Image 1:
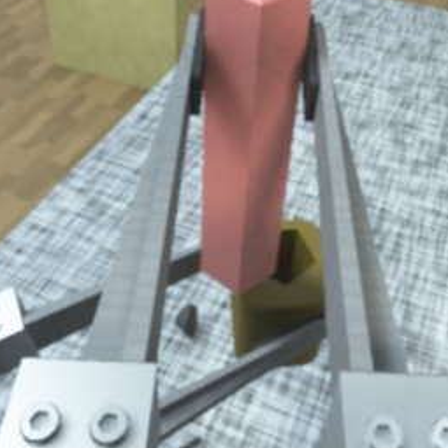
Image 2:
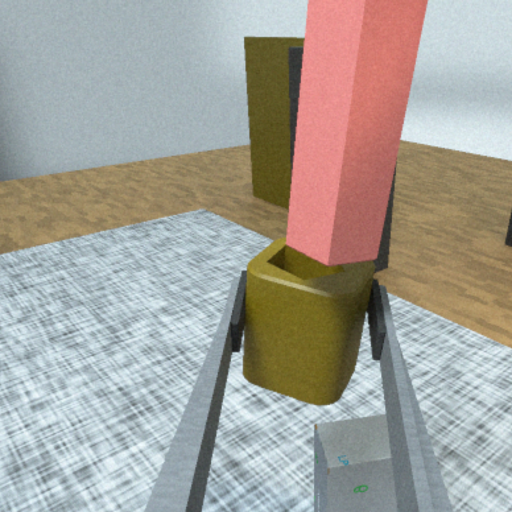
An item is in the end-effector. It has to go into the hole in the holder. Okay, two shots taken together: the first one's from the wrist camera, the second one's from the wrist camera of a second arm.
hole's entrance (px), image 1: (281, 254)
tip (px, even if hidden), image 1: (237, 262)
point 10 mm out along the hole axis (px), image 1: (283, 235)
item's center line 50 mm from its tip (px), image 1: (246, 151)
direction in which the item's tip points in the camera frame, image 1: [-0.07, 0.79, 0.61]
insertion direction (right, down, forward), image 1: [-0.06, 0.79, 0.61]
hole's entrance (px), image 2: (306, 261)
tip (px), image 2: (332, 248)
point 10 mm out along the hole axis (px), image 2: (310, 230)
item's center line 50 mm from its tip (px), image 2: (364, 22)
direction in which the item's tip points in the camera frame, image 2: [-0.12, 0.84, 0.52]
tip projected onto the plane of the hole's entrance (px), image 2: (325, 294)
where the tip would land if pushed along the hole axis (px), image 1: (236, 287)

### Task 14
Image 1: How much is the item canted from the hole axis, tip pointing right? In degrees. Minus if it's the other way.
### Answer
0

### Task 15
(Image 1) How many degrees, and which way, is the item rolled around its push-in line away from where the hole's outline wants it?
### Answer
5° clockwise.

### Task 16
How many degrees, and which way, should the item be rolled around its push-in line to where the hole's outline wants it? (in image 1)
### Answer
5° counterclockwise.

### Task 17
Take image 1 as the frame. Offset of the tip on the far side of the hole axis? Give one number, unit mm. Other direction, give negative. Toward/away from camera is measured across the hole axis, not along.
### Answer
-14.8

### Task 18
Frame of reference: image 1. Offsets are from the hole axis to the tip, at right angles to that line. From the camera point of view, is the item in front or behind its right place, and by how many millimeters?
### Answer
In front, 14.8 mm

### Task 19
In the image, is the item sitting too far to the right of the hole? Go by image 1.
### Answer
No

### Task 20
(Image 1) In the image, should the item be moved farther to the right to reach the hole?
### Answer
Yes

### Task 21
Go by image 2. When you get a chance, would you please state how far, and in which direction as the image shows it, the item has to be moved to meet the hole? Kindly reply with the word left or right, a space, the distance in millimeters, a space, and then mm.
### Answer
left 6.6 mm
